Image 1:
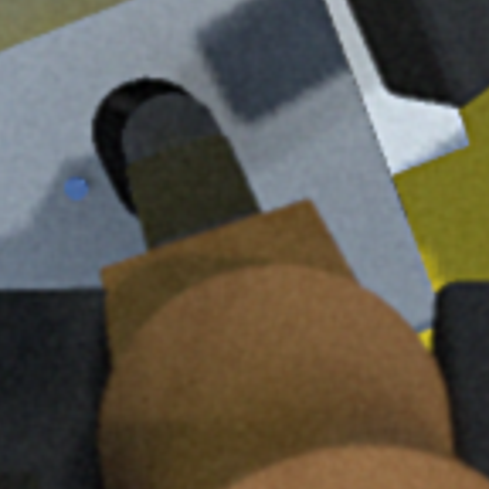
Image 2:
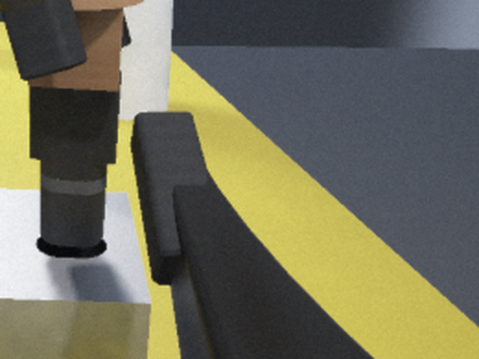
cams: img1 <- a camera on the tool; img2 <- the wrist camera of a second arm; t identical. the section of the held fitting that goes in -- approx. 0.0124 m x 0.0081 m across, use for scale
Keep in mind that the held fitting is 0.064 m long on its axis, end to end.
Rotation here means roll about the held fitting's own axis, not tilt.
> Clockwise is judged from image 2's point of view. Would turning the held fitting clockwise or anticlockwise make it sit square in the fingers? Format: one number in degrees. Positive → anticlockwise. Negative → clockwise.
-15.1

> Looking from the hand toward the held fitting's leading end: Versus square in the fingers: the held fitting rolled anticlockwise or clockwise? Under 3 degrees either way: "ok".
Anticlockwise
